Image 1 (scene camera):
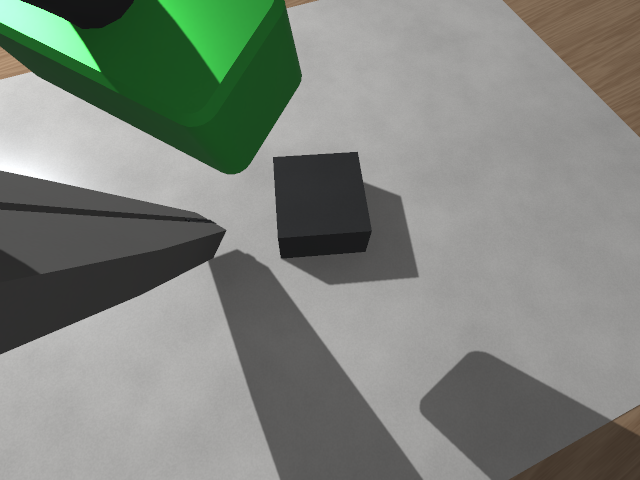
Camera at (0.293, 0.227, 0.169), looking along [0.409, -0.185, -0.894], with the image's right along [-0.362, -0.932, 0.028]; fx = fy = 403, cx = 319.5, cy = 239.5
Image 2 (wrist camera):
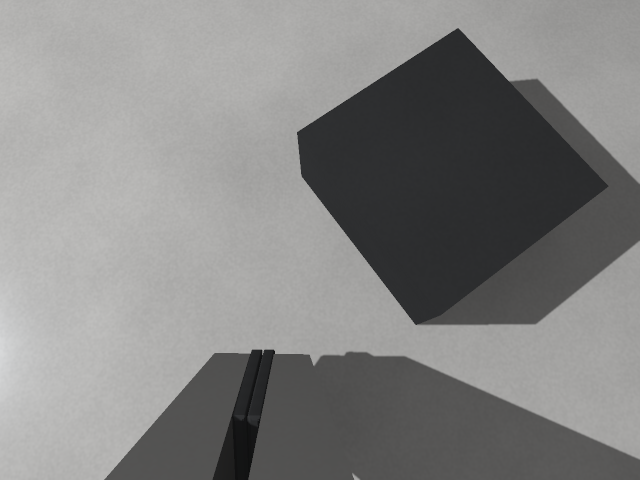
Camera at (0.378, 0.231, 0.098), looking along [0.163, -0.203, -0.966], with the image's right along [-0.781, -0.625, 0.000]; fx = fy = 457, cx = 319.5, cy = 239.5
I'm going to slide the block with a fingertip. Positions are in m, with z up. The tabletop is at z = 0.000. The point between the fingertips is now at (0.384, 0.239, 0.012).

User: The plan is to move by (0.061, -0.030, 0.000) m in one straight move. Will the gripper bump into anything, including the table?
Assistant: No.
